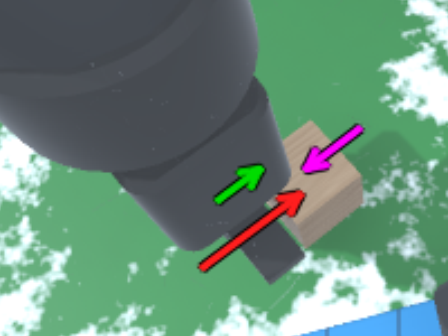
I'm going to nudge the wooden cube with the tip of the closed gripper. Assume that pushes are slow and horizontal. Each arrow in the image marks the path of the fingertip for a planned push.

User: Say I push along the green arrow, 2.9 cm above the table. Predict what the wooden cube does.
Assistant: It slides, and turns clockwise by about 10° (seen from above).
